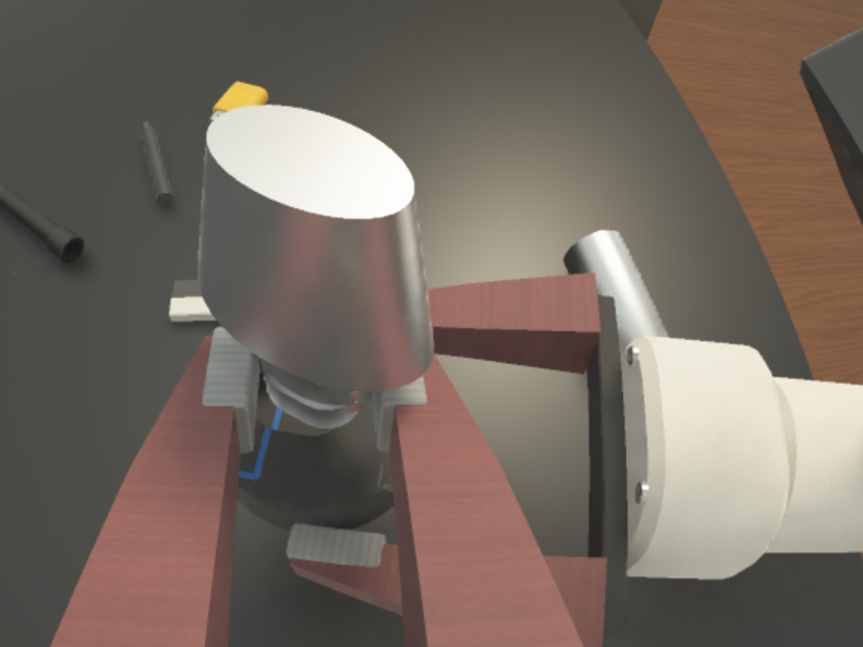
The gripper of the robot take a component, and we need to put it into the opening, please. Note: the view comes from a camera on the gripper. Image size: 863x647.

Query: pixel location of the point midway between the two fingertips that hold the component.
(314,350)

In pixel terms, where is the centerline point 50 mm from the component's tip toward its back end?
(309,251)

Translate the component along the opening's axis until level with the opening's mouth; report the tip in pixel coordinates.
(314,414)

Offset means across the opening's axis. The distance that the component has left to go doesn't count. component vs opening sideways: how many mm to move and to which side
3.4 mm, left

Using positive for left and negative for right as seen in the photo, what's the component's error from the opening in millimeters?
-3.4 mm

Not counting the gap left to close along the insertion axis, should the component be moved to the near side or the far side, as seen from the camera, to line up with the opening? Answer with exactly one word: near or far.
far

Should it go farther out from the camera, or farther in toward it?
Farther out from the camera, 4.5 mm.

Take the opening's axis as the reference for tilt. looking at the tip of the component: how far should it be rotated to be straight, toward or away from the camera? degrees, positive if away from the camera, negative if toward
-6°

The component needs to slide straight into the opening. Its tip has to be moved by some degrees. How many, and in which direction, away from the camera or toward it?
6 degrees, toward the camera.

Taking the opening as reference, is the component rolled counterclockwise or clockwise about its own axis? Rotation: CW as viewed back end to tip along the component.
clockwise

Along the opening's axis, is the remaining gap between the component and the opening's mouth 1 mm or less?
no

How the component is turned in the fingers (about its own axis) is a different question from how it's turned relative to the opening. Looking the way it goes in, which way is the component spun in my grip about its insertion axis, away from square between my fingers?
Clockwise

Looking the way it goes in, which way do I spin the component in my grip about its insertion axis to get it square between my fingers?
Counterclockwise

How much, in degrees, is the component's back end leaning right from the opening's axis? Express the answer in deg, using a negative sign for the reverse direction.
-1

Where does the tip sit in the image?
(314,389)

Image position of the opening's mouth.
(299,397)

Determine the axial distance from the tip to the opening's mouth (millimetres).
11.7 mm
